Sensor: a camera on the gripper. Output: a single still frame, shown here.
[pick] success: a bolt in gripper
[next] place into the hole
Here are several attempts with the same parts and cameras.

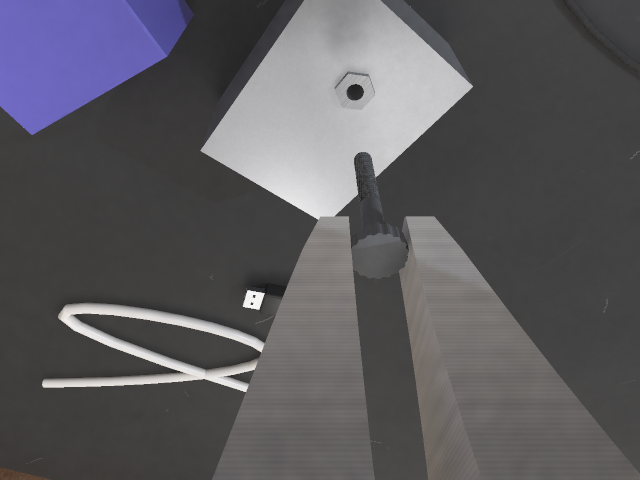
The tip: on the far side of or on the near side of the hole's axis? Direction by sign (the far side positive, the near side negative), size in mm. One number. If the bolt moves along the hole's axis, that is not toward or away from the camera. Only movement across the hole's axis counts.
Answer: 1
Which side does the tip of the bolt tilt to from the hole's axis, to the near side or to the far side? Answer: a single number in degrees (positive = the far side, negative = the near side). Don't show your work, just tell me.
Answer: 6
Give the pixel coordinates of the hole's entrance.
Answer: (355, 92)

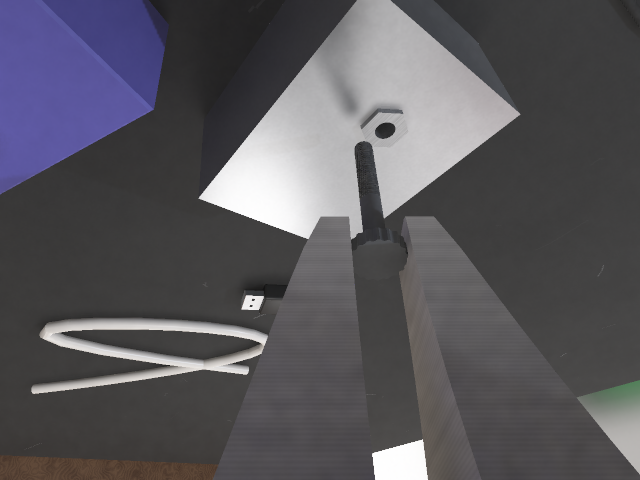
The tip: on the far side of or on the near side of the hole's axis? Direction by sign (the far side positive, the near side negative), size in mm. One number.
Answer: -2
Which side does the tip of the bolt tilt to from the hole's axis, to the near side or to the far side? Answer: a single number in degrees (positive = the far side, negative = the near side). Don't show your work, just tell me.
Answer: 11
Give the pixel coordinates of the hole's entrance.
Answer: (385, 130)

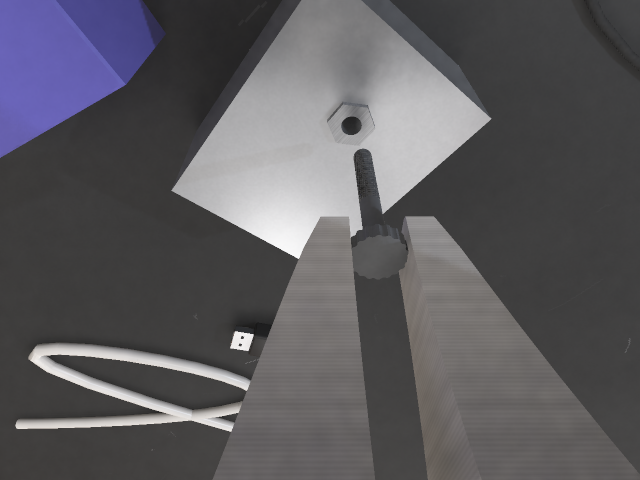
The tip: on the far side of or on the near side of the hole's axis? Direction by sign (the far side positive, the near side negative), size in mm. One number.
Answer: 4
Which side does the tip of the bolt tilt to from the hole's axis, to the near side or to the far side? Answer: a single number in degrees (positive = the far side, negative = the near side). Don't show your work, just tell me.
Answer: 3
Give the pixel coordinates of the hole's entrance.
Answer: (351, 125)

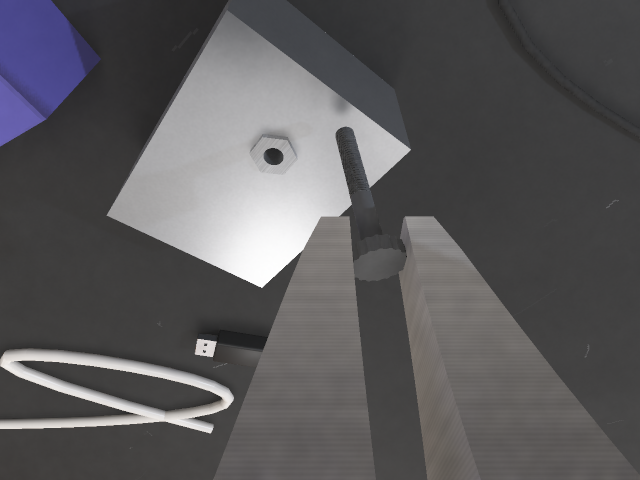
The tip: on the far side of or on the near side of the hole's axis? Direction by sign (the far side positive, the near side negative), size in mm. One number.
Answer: -10
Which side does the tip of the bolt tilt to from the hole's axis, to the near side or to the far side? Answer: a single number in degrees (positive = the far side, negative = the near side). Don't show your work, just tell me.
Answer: -9
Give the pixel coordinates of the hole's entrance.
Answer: (273, 156)

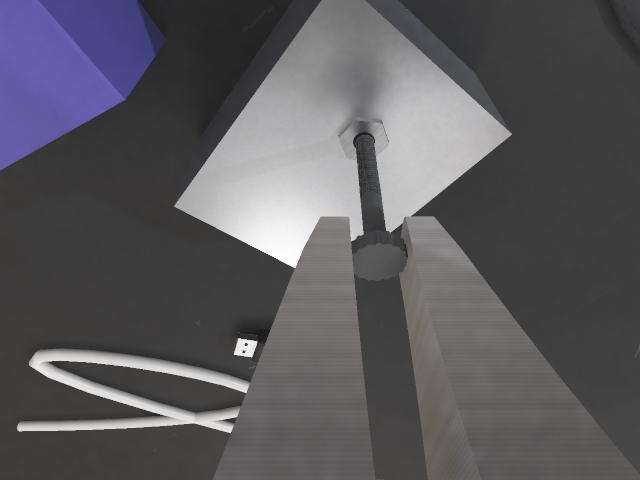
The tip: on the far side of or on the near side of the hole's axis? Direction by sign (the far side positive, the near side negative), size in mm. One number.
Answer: 0
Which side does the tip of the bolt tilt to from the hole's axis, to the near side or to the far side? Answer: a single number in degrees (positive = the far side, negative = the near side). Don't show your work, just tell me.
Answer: -4
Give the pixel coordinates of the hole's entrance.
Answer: (364, 141)

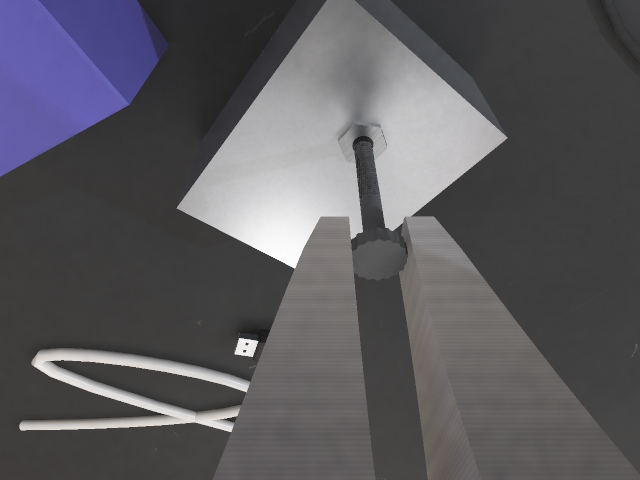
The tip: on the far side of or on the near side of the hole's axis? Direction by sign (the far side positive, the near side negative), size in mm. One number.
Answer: 0
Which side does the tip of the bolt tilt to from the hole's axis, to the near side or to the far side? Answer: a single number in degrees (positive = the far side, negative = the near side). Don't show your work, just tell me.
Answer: 0
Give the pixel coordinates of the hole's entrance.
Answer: (362, 145)
